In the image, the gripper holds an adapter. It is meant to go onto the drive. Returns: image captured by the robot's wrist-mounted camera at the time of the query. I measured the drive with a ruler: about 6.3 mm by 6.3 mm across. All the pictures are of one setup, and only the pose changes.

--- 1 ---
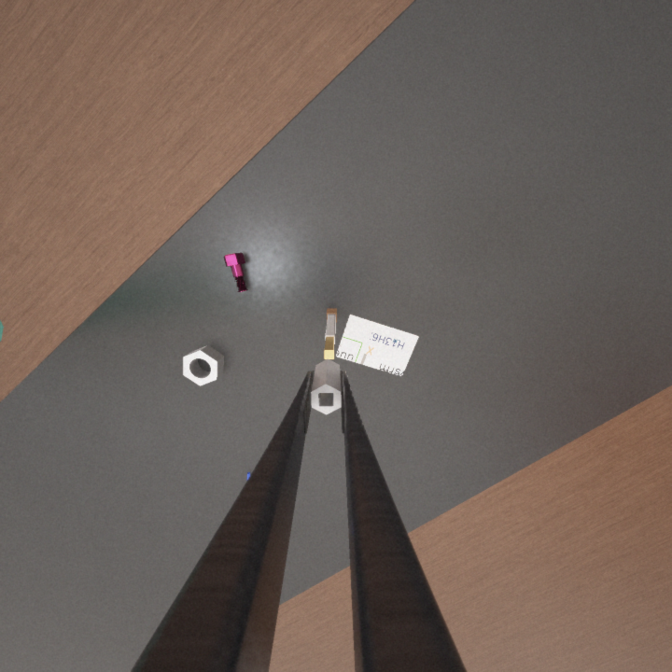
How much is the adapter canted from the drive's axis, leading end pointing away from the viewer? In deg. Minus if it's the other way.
0
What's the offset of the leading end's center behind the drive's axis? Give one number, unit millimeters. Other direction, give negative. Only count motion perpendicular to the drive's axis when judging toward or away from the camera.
0.0
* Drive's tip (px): [329, 354]

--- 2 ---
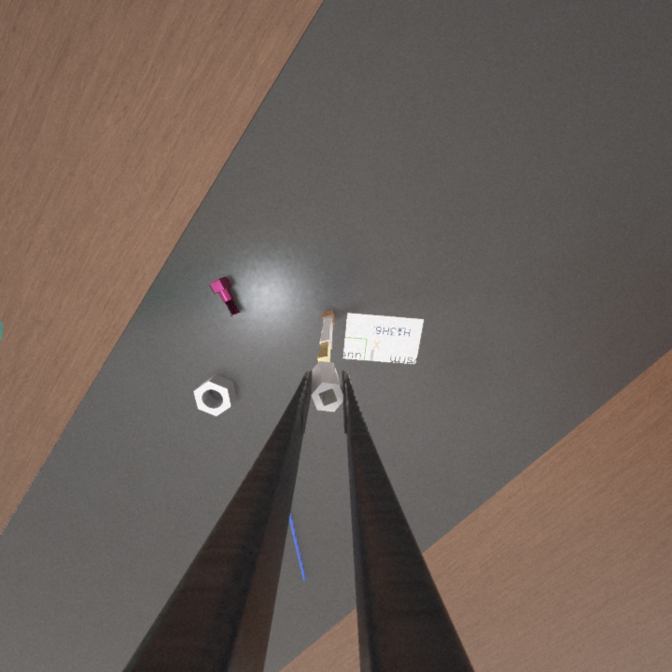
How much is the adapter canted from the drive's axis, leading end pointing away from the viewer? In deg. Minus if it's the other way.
4
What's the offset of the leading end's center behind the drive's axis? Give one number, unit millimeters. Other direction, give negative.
-0.5
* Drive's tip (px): [323, 361]

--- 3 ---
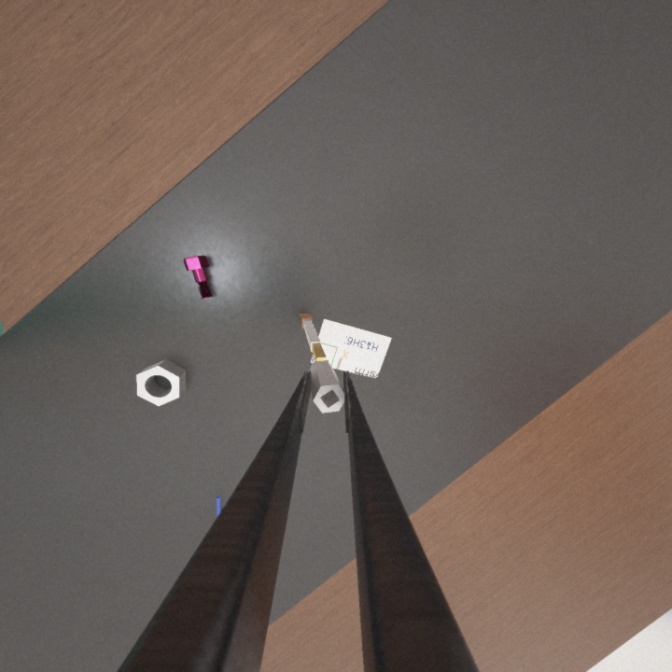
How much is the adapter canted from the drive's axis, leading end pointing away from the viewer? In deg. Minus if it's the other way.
0
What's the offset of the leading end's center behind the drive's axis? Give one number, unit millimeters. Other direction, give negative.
-1.6
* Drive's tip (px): [322, 362]

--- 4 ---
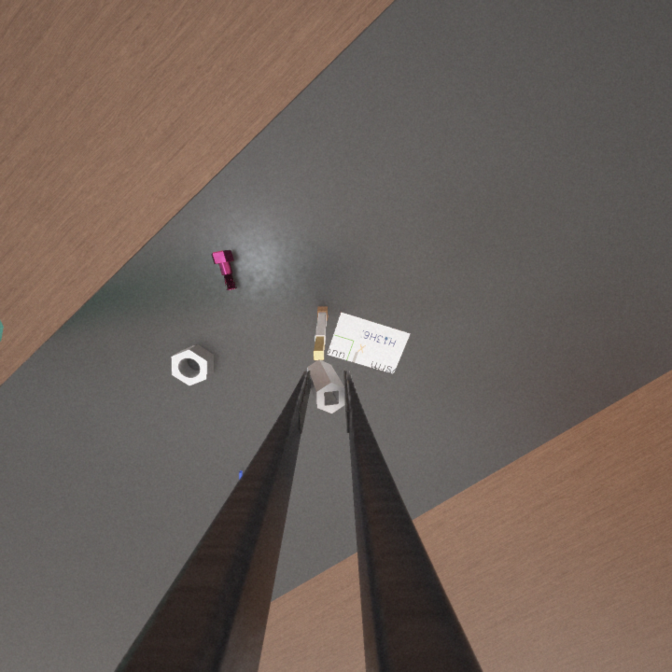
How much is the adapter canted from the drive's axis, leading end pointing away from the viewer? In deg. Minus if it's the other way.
4
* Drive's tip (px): [318, 355]

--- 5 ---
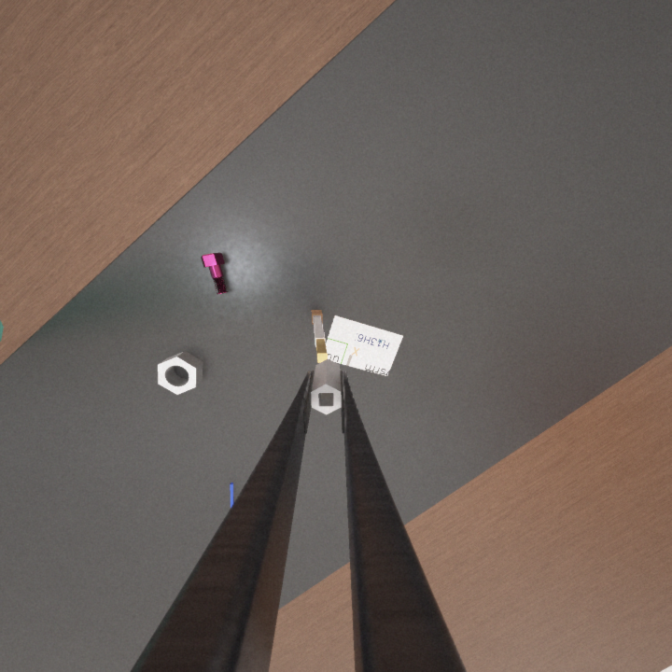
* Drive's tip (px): [322, 357]

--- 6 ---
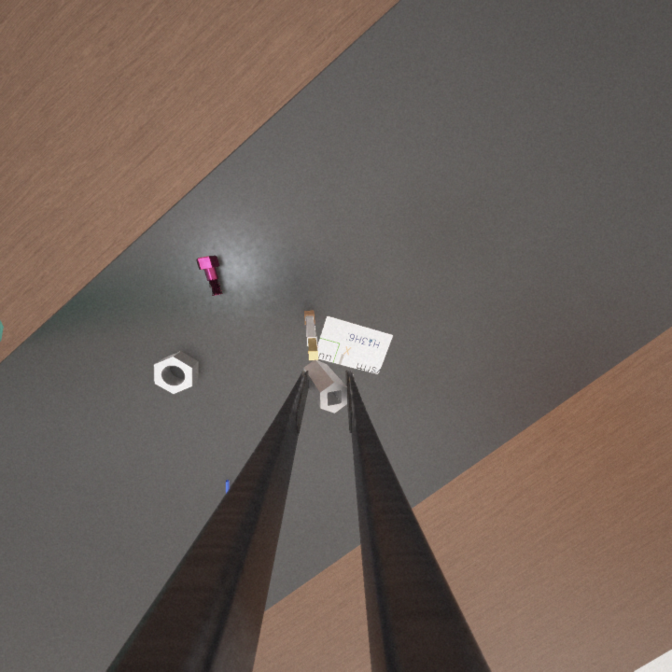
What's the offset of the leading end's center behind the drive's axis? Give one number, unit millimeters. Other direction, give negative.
-2.0
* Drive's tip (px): [313, 355]

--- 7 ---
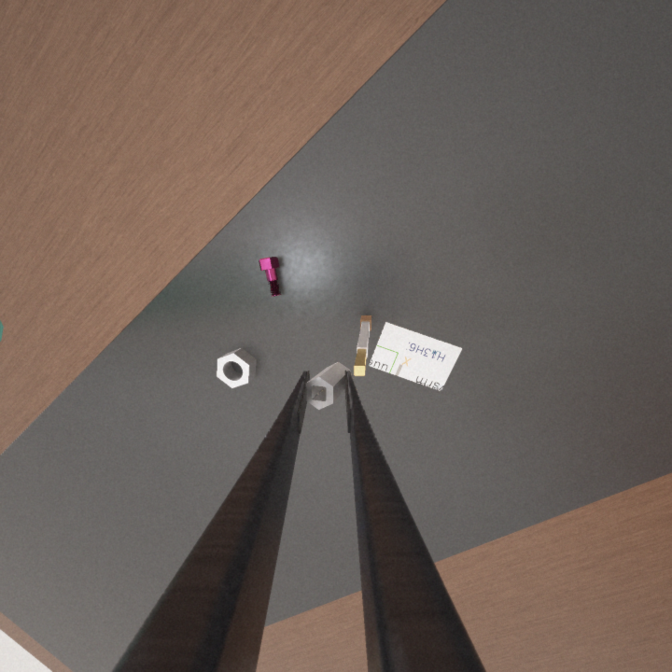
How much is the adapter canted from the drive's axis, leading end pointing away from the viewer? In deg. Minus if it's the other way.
6
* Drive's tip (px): [359, 370]
